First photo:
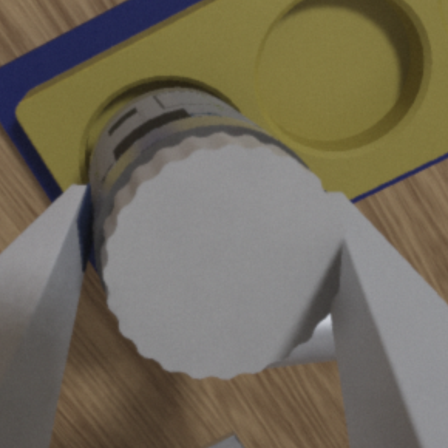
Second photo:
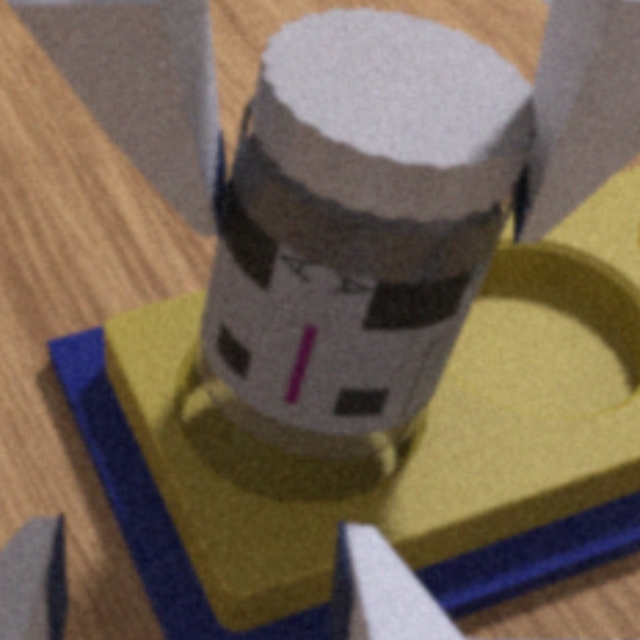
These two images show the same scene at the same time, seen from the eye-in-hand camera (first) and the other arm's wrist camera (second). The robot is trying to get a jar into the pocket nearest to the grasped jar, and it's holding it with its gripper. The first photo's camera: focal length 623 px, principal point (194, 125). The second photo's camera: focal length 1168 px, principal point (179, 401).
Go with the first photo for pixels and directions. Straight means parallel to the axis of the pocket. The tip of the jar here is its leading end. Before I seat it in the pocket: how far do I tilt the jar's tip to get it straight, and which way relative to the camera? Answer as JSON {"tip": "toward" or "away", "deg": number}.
{"tip": "toward", "deg": 6}

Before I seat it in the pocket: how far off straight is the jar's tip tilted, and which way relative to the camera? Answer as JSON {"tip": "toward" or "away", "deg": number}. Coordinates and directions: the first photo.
{"tip": "away", "deg": 6}

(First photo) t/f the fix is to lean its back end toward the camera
false

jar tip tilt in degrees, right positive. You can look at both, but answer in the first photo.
-7

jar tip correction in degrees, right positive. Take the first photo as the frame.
7

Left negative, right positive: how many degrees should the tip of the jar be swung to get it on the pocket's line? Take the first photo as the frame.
7°

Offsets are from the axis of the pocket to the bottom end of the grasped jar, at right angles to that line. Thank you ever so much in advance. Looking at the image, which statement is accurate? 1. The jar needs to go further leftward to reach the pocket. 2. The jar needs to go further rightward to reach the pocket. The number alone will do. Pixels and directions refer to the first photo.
1
